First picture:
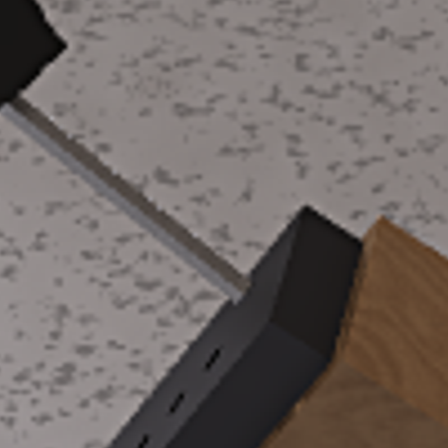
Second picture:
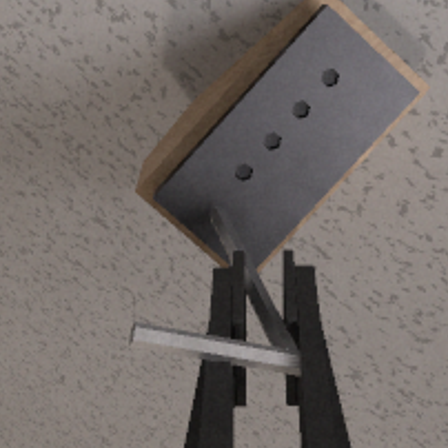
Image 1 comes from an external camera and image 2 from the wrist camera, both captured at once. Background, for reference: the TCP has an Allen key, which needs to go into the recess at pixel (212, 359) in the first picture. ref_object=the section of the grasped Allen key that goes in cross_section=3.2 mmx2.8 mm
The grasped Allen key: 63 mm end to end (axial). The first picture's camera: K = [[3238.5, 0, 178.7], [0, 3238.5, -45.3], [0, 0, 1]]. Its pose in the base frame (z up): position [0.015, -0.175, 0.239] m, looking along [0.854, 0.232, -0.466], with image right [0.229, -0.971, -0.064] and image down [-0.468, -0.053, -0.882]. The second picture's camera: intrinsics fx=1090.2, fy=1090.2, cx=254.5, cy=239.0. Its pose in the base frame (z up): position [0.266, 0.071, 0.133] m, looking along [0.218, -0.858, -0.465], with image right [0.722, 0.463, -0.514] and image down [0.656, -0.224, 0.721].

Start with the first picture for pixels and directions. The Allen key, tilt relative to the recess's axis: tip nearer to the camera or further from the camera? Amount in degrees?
9 deg nearer
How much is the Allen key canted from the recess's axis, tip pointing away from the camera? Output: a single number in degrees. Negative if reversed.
-9
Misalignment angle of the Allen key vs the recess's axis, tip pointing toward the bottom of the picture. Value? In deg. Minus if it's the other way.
+6
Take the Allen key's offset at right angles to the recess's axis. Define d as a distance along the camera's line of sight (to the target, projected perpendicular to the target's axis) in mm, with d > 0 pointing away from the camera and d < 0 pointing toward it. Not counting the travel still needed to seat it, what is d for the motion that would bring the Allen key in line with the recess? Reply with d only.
3.9
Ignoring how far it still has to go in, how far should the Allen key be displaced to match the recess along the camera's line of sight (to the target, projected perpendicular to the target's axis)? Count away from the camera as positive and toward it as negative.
+3.9 mm
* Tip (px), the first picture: [246, 294]
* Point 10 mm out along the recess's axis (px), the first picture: [137, 311]
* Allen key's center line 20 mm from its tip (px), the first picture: [103, 179]
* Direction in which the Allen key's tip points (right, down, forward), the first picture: [0.78, 0.62, -0.05]
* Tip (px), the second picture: [217, 214]
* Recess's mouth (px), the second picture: [243, 172]
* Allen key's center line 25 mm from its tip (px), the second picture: [241, 263]
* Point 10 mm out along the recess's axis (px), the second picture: [246, 181]
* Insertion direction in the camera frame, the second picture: [-0.06, -0.22, 0.97]
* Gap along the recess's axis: 1.4 mm
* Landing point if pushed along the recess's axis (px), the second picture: [217, 212]
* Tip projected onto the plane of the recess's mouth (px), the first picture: [257, 301]
